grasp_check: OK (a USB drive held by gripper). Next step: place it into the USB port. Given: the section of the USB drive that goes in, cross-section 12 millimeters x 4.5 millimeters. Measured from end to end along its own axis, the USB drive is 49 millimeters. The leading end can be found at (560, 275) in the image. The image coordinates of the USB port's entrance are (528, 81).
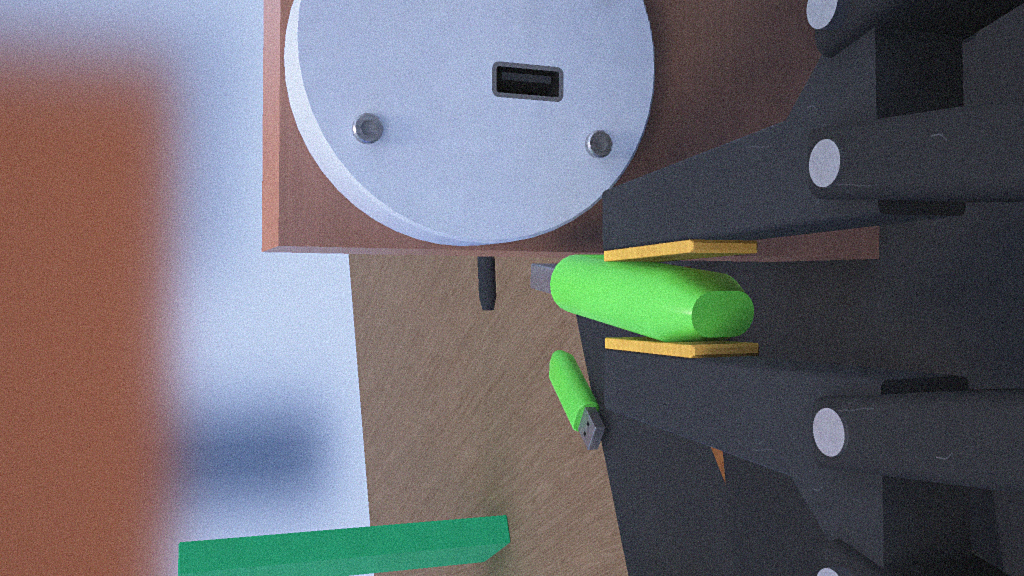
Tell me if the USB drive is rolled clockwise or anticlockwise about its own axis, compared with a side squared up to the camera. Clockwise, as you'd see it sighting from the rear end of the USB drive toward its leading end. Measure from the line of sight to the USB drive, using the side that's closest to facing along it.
anticlockwise
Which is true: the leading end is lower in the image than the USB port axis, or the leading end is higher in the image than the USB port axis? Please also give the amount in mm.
lower, 35.5 mm
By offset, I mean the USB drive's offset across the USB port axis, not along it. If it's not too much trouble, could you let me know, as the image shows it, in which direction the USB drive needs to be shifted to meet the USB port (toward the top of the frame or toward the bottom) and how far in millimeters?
Toward the top of the frame, 35.5 mm
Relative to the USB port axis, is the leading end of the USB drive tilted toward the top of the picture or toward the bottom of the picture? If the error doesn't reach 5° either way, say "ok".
up
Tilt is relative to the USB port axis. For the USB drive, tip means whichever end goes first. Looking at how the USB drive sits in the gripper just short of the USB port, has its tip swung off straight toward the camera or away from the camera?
Its tip has swung 2° toward the camera.
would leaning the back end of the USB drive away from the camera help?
no
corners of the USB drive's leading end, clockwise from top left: (530, 263), (589, 263), (588, 287), (529, 288)
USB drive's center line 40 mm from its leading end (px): (685, 305)
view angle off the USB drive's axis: 27°
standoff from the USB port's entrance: 2.6 mm
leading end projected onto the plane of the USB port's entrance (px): (554, 275)
